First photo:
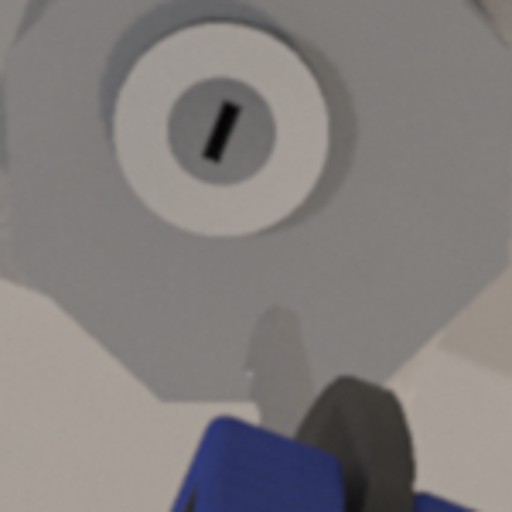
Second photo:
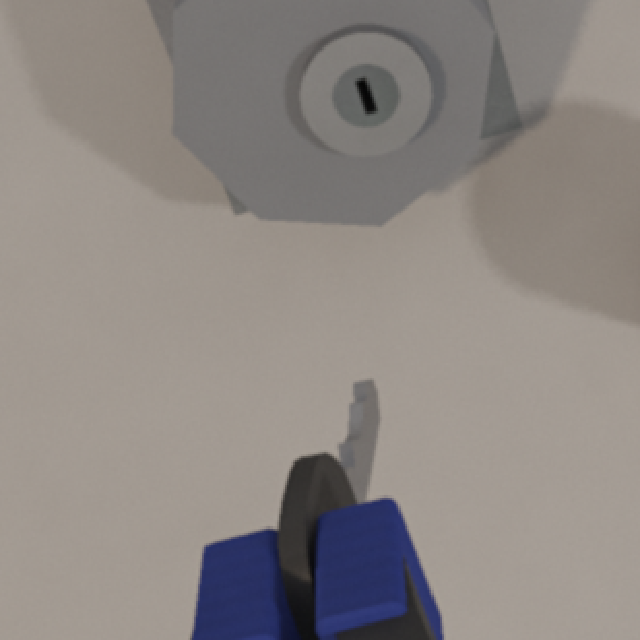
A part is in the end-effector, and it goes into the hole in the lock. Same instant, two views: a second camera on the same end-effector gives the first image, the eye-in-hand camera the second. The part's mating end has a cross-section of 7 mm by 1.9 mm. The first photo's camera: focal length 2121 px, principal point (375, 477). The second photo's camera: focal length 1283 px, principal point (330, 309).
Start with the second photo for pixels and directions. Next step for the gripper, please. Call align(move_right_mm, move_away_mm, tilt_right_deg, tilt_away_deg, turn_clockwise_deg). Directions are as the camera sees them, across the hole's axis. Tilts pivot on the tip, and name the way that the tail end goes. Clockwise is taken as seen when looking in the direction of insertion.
align(3.5, -4.8, 8, 3, 0)
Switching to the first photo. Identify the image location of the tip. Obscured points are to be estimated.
(265, 331)
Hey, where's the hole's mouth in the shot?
(221, 131)
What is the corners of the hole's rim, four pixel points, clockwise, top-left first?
(224, 99), (242, 106), (219, 164), (200, 156)
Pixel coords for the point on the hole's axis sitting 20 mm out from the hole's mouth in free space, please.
(217, 167)
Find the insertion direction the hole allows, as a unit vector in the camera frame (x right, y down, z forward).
[-0.04, -0.35, 0.94]
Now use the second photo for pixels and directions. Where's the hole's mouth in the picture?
(366, 96)
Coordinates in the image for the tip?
(368, 386)
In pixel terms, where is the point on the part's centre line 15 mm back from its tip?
(355, 450)
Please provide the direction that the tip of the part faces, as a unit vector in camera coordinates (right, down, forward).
[0.13, -0.48, 0.87]
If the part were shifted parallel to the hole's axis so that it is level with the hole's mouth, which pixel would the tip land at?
(350, 121)
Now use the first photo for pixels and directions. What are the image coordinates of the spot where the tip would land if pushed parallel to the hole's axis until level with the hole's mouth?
(269, 116)
